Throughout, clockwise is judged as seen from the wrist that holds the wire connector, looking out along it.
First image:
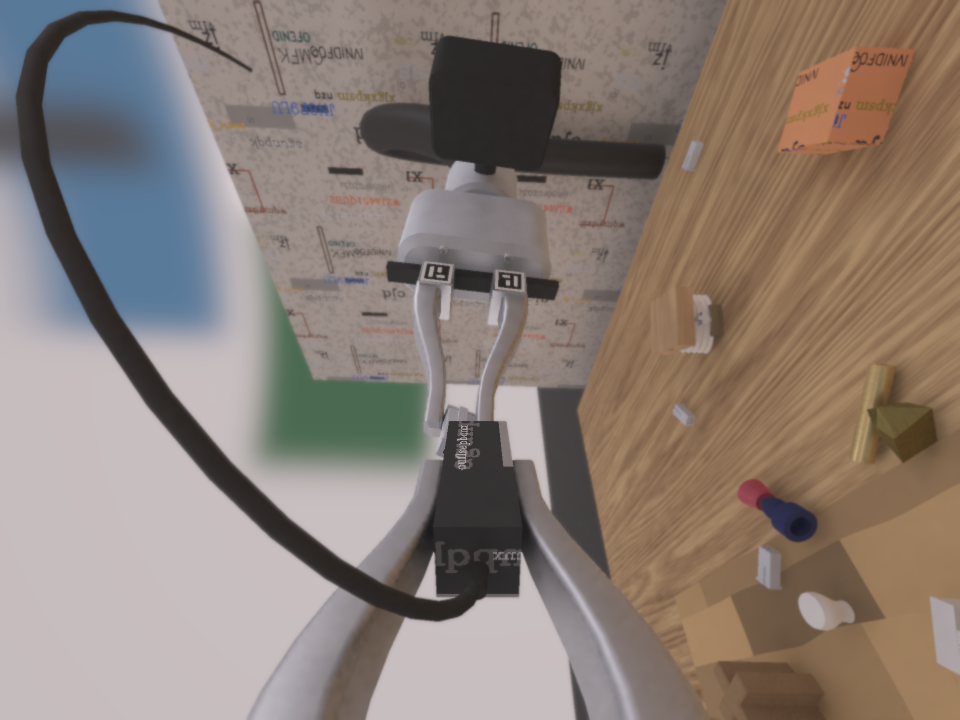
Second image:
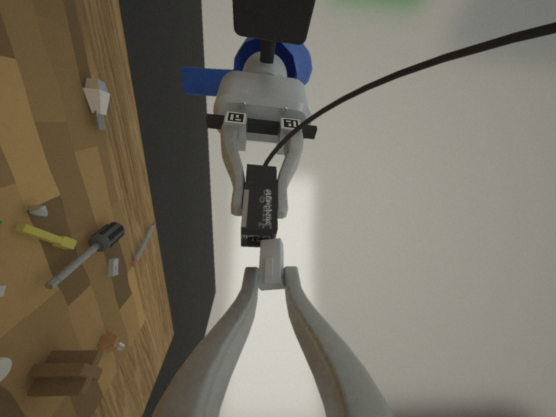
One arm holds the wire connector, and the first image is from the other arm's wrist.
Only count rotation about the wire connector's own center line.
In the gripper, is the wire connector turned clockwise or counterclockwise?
counterclockwise

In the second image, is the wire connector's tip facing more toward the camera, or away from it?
away

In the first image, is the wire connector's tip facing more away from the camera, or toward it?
toward
